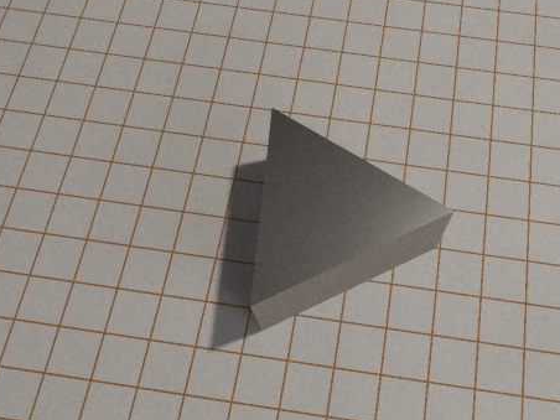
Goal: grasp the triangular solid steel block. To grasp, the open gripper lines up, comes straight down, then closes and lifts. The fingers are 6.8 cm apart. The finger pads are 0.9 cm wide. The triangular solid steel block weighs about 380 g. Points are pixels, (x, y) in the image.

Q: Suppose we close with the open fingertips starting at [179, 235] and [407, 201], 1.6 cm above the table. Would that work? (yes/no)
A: no
